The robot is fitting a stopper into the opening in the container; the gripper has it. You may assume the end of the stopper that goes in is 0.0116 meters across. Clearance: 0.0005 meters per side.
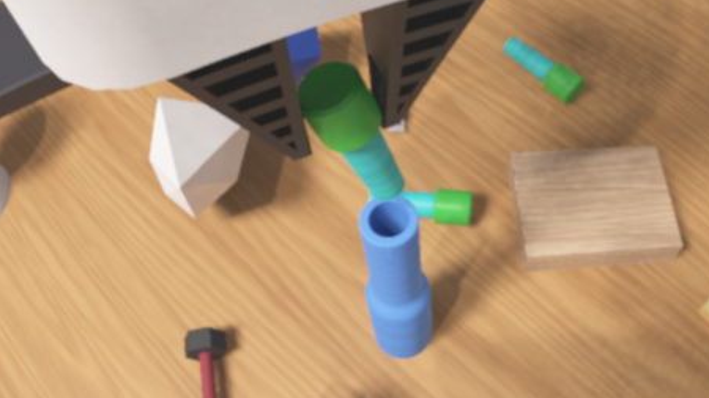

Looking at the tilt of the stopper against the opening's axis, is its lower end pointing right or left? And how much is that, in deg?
right, 14 degrees

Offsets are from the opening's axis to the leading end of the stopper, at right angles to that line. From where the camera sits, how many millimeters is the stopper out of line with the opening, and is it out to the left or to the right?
0.9 mm, to the right

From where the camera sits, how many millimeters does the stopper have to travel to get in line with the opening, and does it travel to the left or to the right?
0.9 mm, to the left
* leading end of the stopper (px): (387, 185)
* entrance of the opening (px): (388, 219)
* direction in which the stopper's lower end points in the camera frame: [0.23, 0.36, 0.91]
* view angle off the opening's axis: 30 degrees
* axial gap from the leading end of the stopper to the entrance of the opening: 19.1 mm
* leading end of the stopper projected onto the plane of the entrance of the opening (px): (391, 219)
